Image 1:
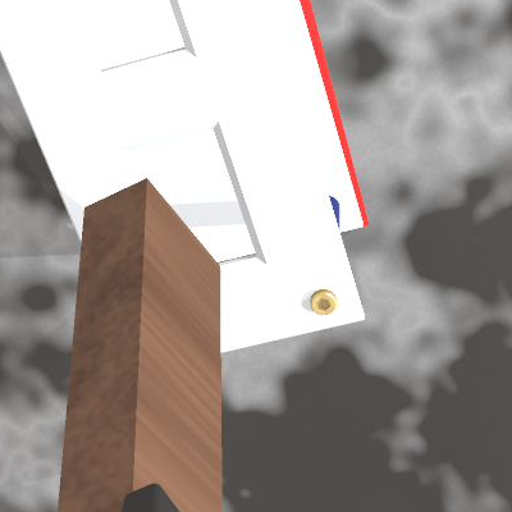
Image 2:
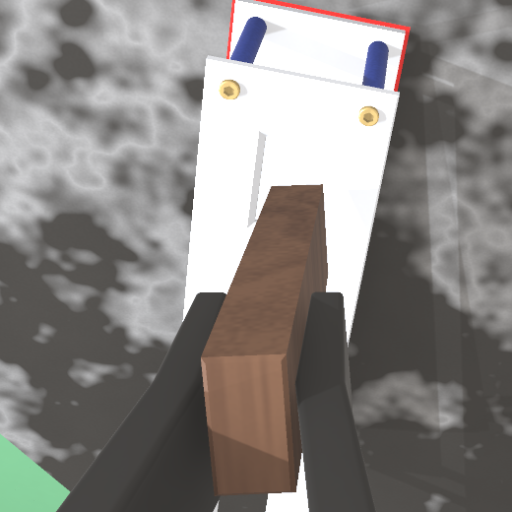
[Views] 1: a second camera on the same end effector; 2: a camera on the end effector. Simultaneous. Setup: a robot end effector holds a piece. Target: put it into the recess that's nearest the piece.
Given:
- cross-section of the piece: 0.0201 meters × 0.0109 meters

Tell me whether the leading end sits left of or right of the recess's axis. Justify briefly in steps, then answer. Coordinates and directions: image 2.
Leading end at (300, 229), recess at (289, 187)
Gap along the axis ≈ 12.0 mm
Pushed straight in, it lands at (306, 201)
Its miss has a component of 20.5 px right
Scale that way ≈ 4.54 px/mm
Offset = 20.5 / 4.54 = 4.5 mm
Answer: right

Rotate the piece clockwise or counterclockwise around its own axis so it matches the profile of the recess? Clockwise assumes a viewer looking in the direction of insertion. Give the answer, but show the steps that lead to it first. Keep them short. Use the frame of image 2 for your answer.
Across its leading end, its midline runs from (277, 230) to (322, 229)
Matched to the recess, that would run from (278, 226) to (322, 233)
So it's rolled about 13° counterclockwise
Answer: clockwise

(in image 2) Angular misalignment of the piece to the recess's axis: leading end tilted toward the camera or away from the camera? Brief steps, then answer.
Leading end at (300, 229)
50 mm back along its center line: (278, 316)
If it were straight, that would be at (265, 385)
The difference has a component of 63.1 px toward the camera
At about 4.54 px/mm, that's 63.1 / 4.54 = 13.9 mm
Its back end leans asin(13.9 / 50) = 16° that way, so its leading end points away from the camera
Answer: away

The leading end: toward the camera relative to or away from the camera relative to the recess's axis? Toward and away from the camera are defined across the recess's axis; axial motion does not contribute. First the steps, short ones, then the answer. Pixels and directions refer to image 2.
Image 2: leading end at (300, 229), recess at (289, 187)
Image 1: leading end at (154, 234), recess at (195, 208)
Let g be the gap along the axis, d the offset away from image 2's camera, and s the offset to the right in image 2
s ≈ 4.5 mm
In image 2 it looks 8.1 mm out along the axis: 0.52 g + 0.85 d - 0.02 s = 8.1
In image 1 it looks 5.2 mm out along the axis: 0.44 g - 0.81 d + 0.39 s = 5.2
Solving: g = 12.0 mm, d = 2.3 mm
Answer: away
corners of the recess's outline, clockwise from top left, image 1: (130, 153), (212, 132), (256, 259), (178, 278)
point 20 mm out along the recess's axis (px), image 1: (181, 268)
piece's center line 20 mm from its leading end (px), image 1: (150, 331)
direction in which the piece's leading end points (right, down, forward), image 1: [-0.06, -0.78, 0.63]
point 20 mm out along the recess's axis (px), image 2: (276, 236)
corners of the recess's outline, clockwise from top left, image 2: (265, 137), (326, 149), (311, 234), (253, 224)
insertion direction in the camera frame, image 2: [0.02, -0.55, 0.84]
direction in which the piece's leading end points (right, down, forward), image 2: [-0.05, -0.30, 0.95]
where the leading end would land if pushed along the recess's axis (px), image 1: (163, 200)
